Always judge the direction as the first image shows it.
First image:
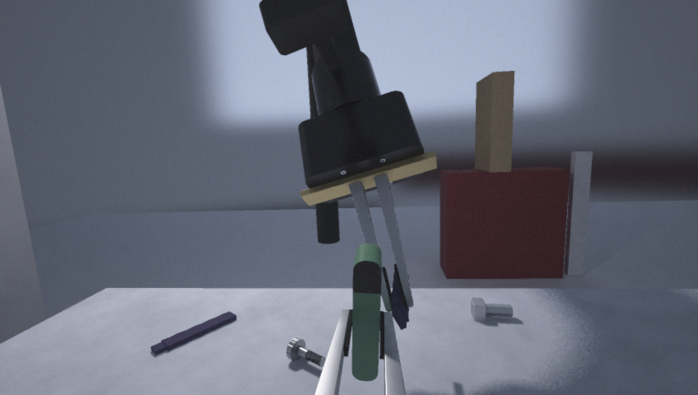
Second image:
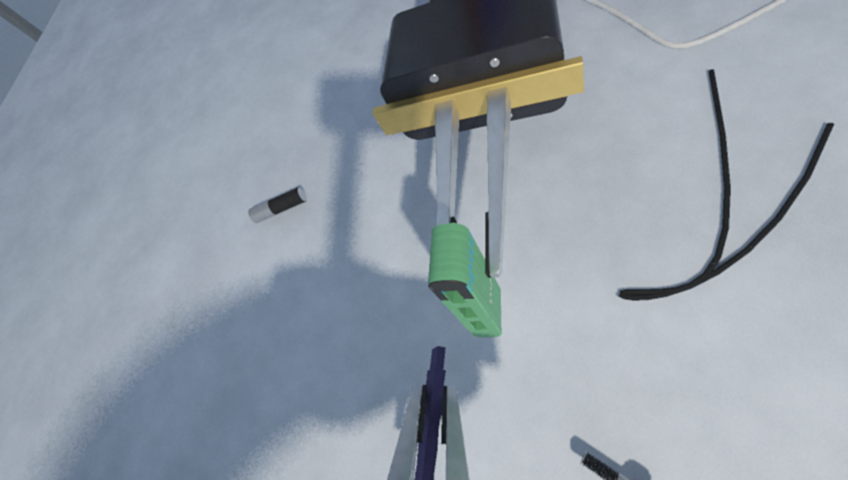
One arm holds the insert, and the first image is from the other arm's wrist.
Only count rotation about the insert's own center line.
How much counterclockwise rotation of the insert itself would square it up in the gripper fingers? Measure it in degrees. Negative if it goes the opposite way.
-14
